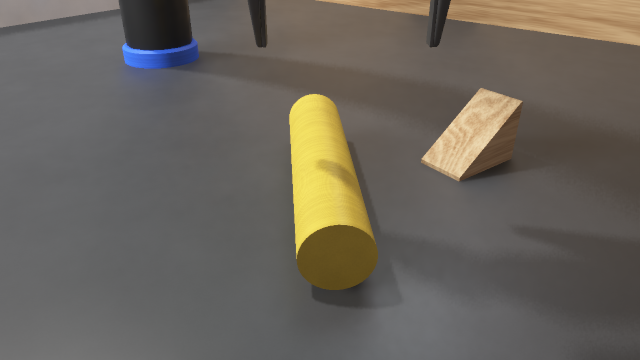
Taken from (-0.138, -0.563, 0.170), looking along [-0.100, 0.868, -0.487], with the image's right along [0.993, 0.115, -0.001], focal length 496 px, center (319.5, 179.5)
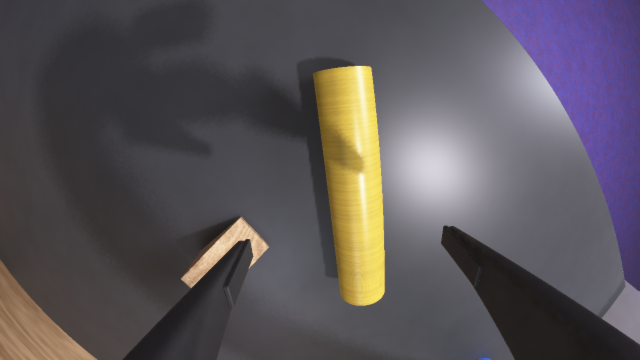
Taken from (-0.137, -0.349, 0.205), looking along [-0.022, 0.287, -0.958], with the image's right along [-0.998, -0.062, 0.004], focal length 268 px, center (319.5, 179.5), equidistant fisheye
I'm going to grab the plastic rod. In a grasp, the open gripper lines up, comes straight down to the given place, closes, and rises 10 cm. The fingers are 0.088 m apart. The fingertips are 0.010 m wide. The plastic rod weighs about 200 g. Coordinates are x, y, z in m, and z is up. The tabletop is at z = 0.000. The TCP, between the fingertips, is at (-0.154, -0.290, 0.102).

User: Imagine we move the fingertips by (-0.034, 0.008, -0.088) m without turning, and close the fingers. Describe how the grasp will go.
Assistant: It's held firmly, and lifts cleanly.

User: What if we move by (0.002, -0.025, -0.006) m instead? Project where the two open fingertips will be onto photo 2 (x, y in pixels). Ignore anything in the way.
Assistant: (249, 191) and (444, 179)

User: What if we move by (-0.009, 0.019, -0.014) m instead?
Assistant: (275, 264) and (437, 252)

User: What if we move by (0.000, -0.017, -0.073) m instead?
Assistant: (275, 170) and (403, 163)
